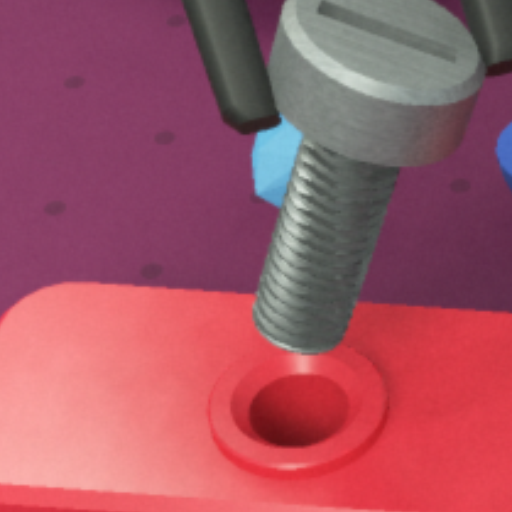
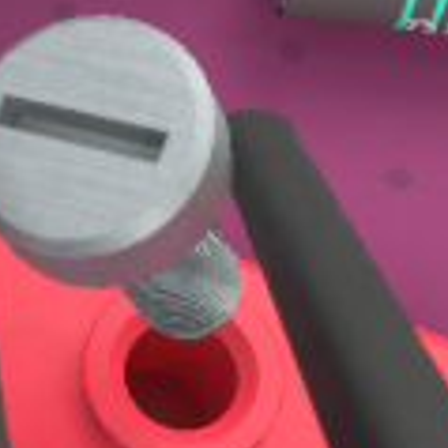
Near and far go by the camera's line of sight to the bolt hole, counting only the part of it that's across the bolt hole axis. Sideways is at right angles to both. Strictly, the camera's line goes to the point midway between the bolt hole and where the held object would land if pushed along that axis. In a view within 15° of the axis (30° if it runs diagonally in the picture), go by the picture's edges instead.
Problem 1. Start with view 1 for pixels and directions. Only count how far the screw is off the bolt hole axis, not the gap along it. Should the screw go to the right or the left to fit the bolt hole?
It should go to the left.
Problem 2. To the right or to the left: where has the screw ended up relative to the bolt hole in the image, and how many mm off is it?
To the right, 2 mm
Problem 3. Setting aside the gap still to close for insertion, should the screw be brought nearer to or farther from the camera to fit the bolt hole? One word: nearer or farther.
farther
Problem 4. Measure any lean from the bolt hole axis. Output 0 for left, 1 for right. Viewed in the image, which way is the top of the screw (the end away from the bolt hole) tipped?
1
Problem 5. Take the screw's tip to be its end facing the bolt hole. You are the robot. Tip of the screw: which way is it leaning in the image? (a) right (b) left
b
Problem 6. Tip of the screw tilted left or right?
Left
